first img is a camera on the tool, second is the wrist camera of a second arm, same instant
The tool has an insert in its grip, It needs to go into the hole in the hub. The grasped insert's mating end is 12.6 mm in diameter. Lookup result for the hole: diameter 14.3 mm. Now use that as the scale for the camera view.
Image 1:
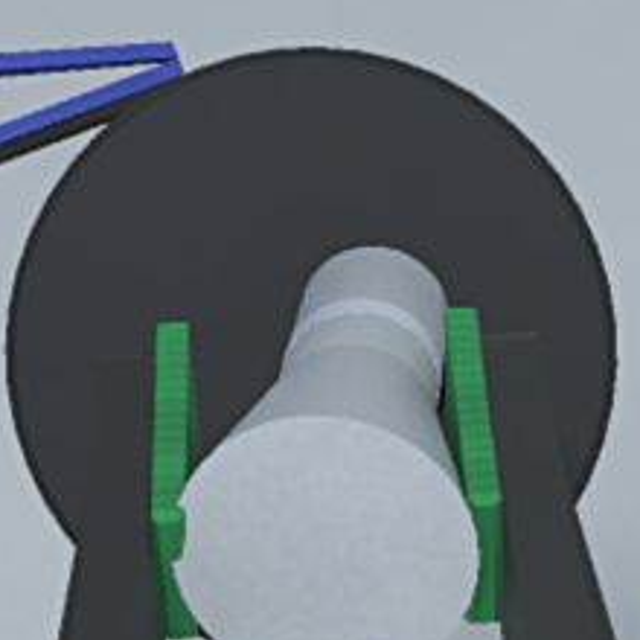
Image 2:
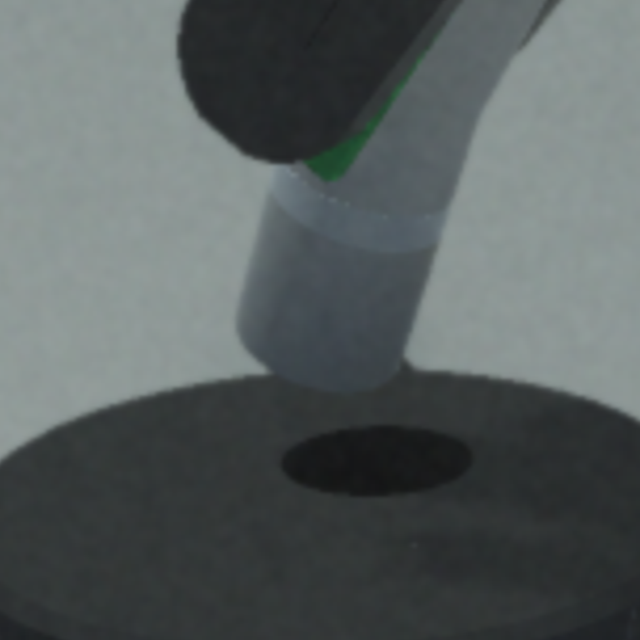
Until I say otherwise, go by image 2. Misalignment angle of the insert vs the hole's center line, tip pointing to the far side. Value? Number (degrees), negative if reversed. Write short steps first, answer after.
If it were straight, the insert would be seen about 72° from end-on
It's seen about 59° from end-on
Its tail end leans 72 - 59 = 13° to the near side, so its tip points to the far side
Answer: +13

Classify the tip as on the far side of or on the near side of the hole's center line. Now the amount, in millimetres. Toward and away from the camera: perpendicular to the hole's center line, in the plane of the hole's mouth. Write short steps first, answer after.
Tip at (317, 344), hole at (377, 459)
Gap along the axis ≈ 8.5 mm
Pushed straight in, it lands at (323, 453)
Its miss has a component of 8.7 px to the far side
Scale that way ≈ 4.88 px/mm
Offset = 8.7 / 4.88 = 1.8 mm
Answer: 1.8 mm to the far side

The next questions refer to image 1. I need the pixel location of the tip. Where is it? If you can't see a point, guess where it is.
(374, 313)

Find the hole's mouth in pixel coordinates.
(378, 360)

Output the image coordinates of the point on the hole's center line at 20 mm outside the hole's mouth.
(376, 371)

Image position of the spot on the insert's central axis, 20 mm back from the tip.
(353, 413)

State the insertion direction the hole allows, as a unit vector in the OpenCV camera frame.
[0.03, -0.08, 1.00]

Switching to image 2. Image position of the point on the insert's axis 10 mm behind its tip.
(350, 226)

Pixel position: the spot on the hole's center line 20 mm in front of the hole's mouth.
(364, 193)

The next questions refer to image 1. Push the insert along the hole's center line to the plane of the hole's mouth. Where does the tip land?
(375, 311)

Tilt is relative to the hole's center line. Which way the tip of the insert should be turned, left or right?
It should be turned to the left.

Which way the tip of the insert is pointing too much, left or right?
It points too much to the right.
